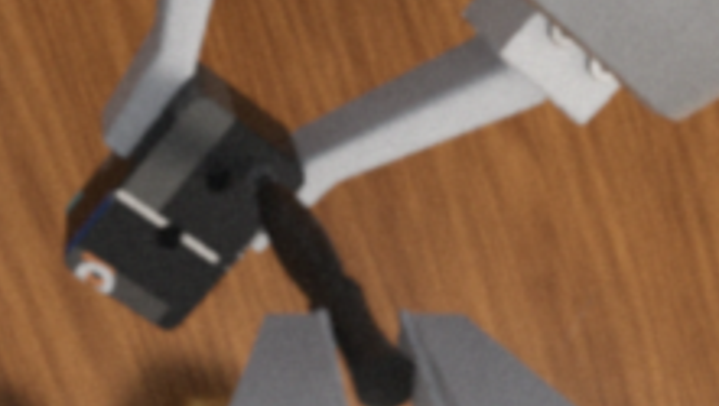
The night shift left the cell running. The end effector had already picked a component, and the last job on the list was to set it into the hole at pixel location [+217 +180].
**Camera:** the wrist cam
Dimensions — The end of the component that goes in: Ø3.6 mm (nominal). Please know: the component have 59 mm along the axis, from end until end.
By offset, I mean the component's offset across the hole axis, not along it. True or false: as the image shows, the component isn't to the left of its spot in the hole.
True
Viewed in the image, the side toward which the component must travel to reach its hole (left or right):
Left
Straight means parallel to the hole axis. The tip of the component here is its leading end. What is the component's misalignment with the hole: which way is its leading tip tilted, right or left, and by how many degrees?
Left, 6 degrees
